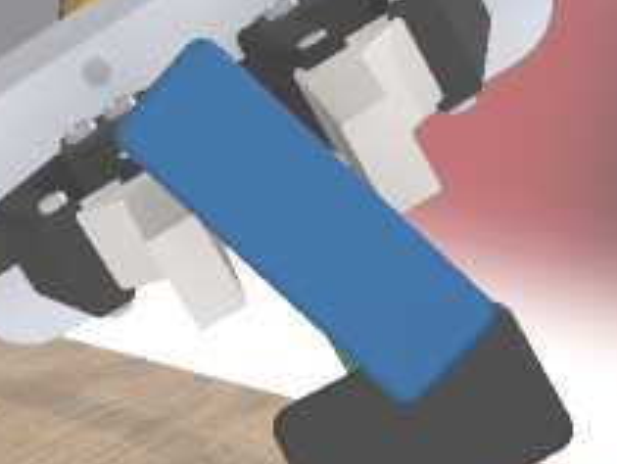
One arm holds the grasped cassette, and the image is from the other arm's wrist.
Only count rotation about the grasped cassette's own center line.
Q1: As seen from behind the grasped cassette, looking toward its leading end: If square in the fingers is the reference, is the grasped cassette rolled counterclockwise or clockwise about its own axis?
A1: clockwise
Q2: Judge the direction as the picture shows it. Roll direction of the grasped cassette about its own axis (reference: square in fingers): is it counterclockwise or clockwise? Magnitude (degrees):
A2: 17° counterclockwise
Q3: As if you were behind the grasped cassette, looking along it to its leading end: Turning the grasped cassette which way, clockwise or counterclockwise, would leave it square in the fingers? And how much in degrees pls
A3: 17° counterclockwise
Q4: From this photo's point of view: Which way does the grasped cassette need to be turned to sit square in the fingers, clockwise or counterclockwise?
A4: clockwise
